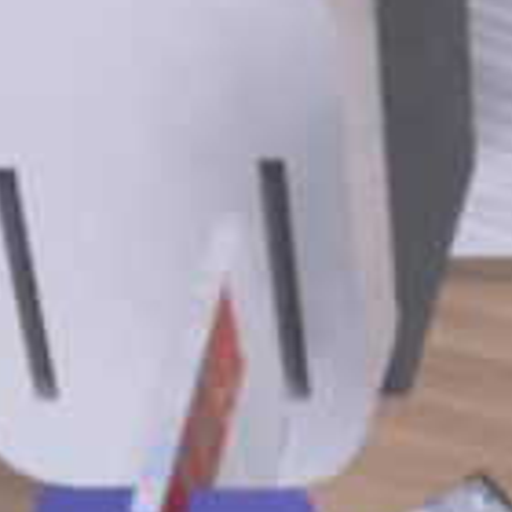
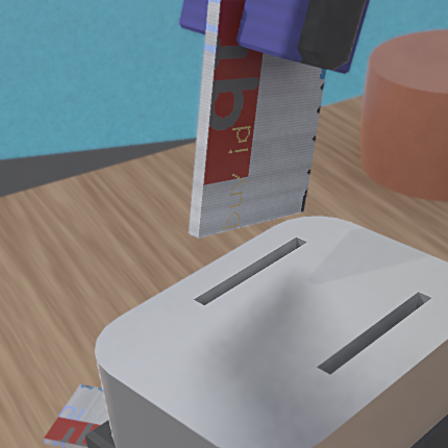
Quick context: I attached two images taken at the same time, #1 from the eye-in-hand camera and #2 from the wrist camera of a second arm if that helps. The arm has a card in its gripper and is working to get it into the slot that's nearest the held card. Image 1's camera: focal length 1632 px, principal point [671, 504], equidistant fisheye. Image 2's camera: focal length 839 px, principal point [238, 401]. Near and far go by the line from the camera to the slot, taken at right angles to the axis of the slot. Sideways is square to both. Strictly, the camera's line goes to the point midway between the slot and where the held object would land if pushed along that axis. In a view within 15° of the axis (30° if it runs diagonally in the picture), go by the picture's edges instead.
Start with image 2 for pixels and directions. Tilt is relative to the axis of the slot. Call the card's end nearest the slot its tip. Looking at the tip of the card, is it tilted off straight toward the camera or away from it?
Toward
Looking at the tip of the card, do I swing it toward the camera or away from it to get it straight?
Away
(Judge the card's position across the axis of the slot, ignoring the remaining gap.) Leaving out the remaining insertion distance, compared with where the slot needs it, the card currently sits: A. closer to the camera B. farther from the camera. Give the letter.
A
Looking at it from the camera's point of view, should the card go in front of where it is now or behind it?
behind
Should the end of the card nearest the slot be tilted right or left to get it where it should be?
right
